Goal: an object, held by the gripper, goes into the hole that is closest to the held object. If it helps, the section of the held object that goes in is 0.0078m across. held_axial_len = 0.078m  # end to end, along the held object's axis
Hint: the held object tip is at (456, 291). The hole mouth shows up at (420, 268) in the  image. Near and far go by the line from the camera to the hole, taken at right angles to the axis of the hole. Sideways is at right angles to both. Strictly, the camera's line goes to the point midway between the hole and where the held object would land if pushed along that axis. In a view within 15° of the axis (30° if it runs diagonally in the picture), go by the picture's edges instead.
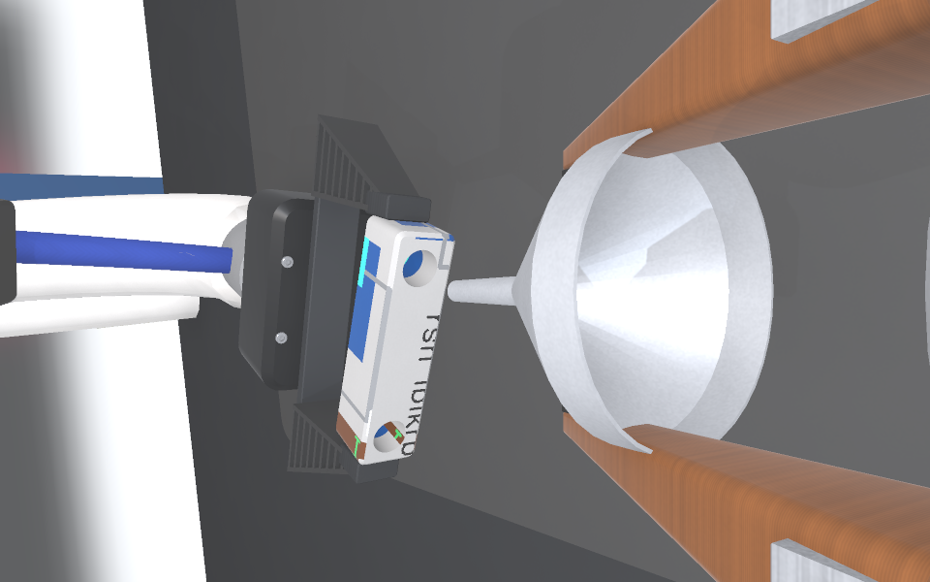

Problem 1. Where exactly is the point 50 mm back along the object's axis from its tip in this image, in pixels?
(581, 291)
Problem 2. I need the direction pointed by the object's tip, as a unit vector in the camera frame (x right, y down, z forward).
[-0.58, 0.00, 0.81]
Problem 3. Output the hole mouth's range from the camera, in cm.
20.1 cm
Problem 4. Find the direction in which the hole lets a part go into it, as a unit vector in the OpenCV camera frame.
[-0.54, -0.33, 0.78]
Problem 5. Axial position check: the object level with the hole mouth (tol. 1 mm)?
No
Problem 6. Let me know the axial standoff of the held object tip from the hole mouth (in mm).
28.7 mm
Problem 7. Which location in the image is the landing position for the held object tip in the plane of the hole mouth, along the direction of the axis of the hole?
(411, 262)
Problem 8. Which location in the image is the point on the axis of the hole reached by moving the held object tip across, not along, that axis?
(465, 297)
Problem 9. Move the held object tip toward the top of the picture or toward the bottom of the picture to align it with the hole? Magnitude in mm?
Down, 0.2 mm
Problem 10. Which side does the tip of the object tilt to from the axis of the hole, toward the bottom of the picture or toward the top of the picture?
Down
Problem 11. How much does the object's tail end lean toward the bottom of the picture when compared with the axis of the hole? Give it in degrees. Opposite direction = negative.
-18
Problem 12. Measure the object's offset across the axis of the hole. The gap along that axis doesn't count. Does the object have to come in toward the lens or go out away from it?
out
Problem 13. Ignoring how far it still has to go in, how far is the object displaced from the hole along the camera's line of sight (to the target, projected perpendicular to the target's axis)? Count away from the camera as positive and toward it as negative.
-4.5 mm
